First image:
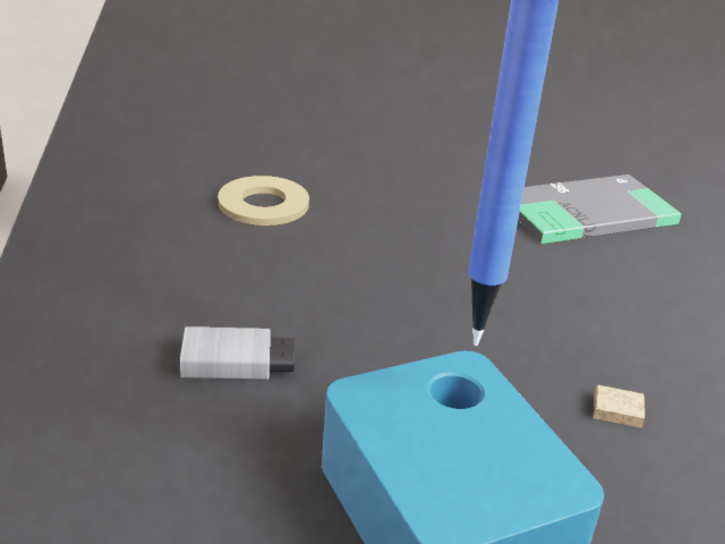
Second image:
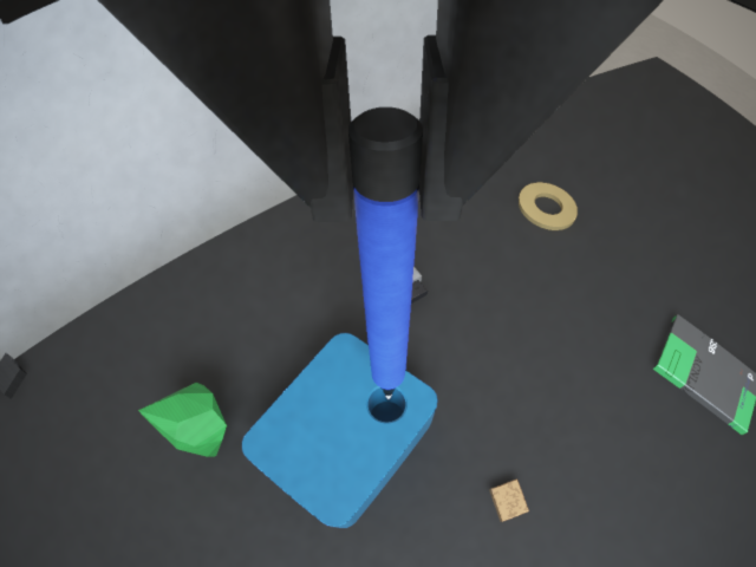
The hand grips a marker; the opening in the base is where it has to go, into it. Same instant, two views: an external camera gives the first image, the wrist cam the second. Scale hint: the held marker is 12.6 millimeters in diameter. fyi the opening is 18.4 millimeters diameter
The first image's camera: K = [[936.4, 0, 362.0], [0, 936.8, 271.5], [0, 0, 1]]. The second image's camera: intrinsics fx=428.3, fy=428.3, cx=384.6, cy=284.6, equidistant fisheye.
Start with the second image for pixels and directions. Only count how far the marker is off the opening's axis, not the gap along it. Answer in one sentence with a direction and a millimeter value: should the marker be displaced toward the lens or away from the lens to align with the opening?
It should be displaced 3.9 mm away from the lens.
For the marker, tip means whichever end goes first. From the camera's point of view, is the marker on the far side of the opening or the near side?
The near side
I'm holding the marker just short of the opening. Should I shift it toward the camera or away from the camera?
I should shift it away from the camera.
